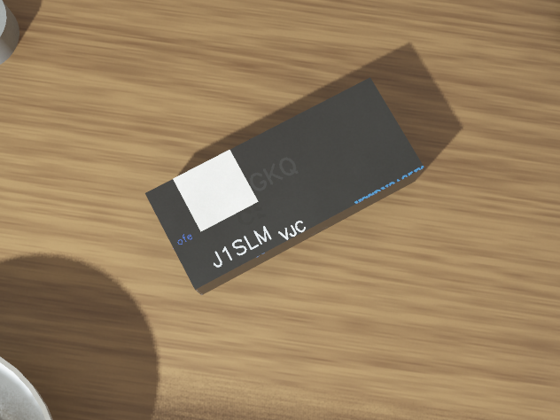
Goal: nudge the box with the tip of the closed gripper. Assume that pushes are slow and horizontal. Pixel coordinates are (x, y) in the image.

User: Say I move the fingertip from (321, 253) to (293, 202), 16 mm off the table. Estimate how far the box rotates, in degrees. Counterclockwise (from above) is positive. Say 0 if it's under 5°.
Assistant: 0
